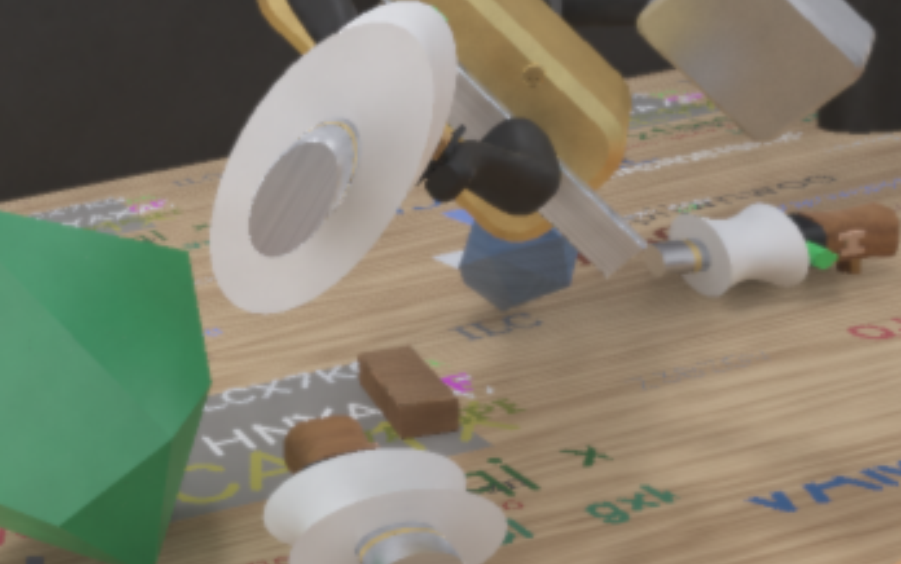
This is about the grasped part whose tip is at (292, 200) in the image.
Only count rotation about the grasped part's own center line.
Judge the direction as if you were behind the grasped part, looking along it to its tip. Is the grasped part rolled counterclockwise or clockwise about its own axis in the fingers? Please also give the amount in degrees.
clockwise, 13.5°
